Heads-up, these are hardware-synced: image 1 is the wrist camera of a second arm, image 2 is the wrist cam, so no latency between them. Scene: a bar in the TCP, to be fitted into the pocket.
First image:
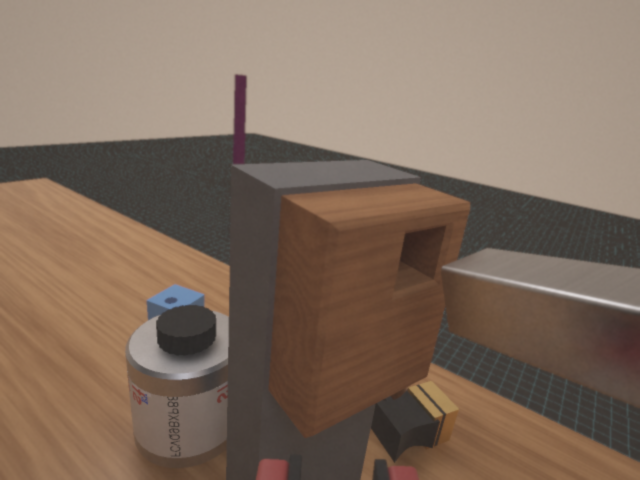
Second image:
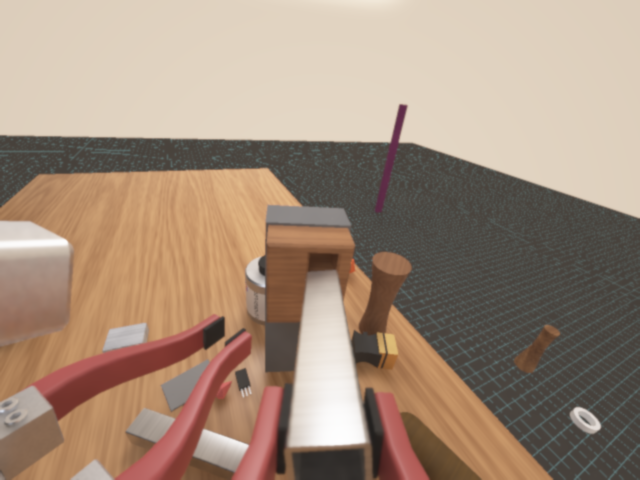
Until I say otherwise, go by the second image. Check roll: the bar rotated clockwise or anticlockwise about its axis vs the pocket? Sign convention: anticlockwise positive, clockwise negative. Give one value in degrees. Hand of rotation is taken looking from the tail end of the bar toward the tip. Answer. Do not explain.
9

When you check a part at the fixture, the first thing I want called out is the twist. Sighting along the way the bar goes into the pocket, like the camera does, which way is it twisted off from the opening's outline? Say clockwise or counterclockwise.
counterclockwise

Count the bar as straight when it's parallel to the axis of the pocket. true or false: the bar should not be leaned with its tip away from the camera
true

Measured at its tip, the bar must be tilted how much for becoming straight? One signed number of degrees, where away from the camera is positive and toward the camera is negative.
-18°

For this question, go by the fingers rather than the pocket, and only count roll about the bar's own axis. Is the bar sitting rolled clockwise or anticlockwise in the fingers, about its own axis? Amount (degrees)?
Anticlockwise, 8°
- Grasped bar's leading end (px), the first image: (470, 289)
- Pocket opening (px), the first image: (423, 260)
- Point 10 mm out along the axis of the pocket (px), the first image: (448, 273)
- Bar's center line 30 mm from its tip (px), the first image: (578, 317)
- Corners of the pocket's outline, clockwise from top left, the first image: (408, 235), (450, 227), (437, 281), (396, 294)
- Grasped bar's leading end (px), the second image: (322, 285)
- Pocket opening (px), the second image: (323, 266)
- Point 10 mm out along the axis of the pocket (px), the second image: (324, 275)
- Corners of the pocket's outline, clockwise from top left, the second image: (309, 254), (339, 255), (335, 278), (307, 278)
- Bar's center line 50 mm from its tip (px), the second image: (324, 329)
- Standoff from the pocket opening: 19.6 mm
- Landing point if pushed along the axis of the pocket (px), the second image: (319, 267)
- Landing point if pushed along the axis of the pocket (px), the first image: (418, 262)

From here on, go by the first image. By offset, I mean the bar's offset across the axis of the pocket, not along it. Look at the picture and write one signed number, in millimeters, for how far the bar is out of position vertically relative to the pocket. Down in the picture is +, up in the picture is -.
+1.4 mm

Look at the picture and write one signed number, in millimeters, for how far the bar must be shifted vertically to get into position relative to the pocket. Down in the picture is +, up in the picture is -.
-1.4 mm

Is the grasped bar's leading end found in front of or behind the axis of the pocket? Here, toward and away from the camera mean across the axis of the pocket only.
In front

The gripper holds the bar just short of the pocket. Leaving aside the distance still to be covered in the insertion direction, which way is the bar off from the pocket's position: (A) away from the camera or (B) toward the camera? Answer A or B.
B
